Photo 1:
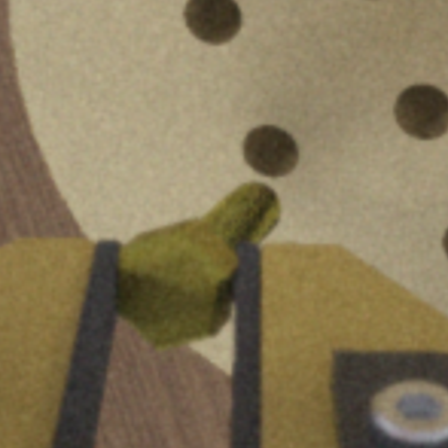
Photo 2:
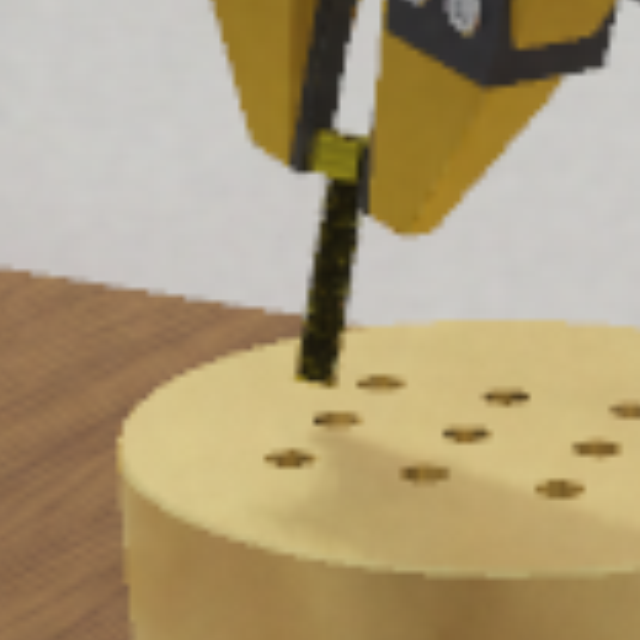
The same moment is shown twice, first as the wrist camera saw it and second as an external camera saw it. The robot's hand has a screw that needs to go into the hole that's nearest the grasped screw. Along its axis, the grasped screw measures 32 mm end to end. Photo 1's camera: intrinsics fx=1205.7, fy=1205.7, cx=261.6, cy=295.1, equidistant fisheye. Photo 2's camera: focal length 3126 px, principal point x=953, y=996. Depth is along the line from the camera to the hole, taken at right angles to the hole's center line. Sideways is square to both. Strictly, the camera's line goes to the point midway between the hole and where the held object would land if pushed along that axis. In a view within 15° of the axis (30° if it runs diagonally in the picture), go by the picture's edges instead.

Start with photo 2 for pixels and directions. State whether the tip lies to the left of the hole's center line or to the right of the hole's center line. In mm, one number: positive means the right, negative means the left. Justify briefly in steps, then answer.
Tip at x=314, y=382, hole at x=337, y=419
Gap along the axis ≈ 6.0 mm
Pushed straight in, it lands at x=317, y=426
Its miss has a component of 20.6 px to the left
Scale that way ≈ 7.78 px/mm
Offset = 20.6 / 7.78 = 2.6 mm
So: -2.6
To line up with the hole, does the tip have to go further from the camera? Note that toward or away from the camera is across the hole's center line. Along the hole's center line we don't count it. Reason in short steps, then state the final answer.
Photo 2: tip at x=314, y=382, hole at x=337, y=419
Photo 1: tip at x=255, y=207, hole at x=270, y=151
Let g be the gap along the axis, d the offset away from photo 2's camera, and s the offset to the right in photo 2
s ≈ -2.6 mm
In photo 2 it looks 4.9 mm out along the axis: 0.95 g + 0.32 d = 4.9
In photo 1 it looks 1.6 mm across the axis (right is positive): -0.94 d + 0.34 s = 1.6
Solving: g = 6.0 mm, d = -2.6 mm
So: Yes
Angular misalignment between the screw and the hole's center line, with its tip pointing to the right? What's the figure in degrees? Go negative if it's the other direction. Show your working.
Tip at x=314, y=382
30 mm back along its center line: x=351, y=147
If it were straight, that would be at x=302, y=148
The difference has a component of 49.3 px to the right
At about 8.09 px/mm, that's 49.3 / 8.09 = 6.1 mm
Its back end leans asin(6.1 / 30) = 12° that way, so its tip points to the left
So: -12
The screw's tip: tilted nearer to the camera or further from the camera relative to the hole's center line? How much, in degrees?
Nearer, 11°
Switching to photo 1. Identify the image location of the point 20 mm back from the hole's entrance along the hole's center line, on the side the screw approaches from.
x=217, y=244
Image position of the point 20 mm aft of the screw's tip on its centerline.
x=204, y=257
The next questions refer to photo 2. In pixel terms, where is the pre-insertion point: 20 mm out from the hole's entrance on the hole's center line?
x=330, y=269
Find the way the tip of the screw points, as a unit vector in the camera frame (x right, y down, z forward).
[-0.21, 0.94, 0.27]
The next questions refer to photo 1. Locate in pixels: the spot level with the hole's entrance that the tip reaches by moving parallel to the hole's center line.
x=269, y=181
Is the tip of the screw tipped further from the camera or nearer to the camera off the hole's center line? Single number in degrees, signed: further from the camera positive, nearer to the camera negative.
15
